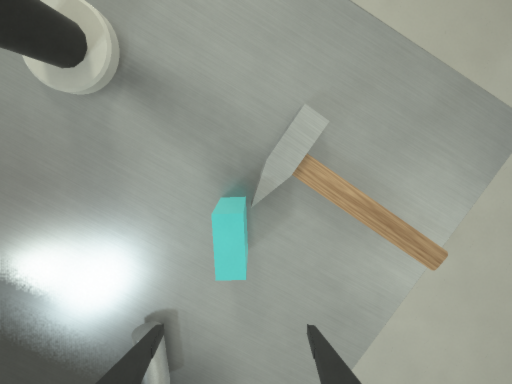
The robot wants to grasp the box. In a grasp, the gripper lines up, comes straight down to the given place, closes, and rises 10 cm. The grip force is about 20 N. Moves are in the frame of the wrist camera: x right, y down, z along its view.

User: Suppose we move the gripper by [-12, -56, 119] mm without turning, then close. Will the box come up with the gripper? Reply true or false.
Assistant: true

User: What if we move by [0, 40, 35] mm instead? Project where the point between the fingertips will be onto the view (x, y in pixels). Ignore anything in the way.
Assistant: [239, 363]

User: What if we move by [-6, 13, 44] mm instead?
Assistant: [231, 317]
